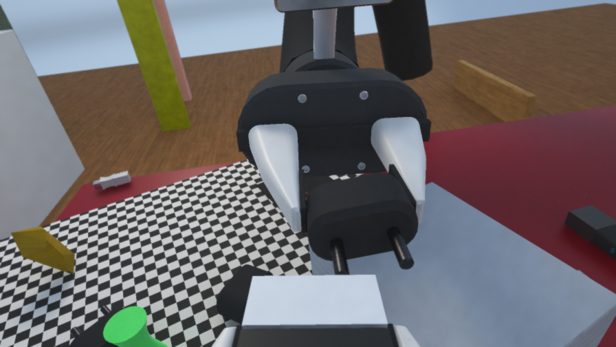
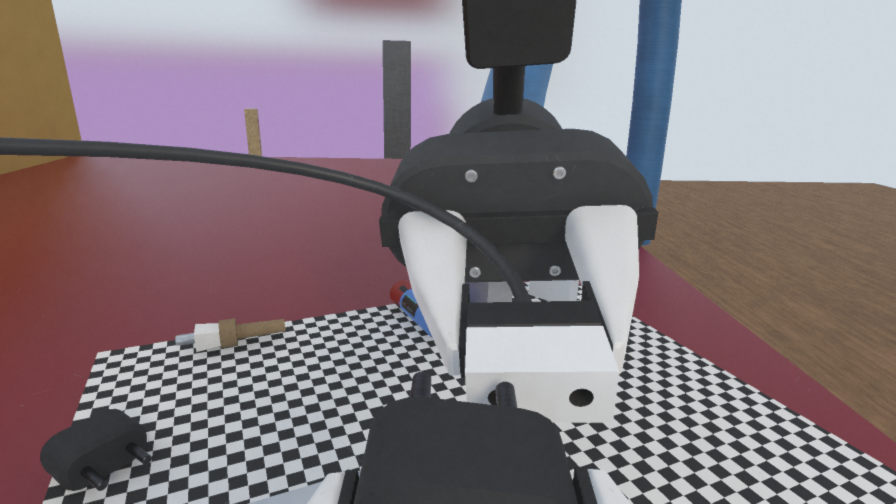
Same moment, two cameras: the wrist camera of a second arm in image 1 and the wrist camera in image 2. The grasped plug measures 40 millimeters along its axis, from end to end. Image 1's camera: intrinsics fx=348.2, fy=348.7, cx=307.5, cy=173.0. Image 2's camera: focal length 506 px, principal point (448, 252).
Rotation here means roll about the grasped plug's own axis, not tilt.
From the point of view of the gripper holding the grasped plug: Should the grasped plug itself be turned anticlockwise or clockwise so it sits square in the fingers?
Anticlockwise
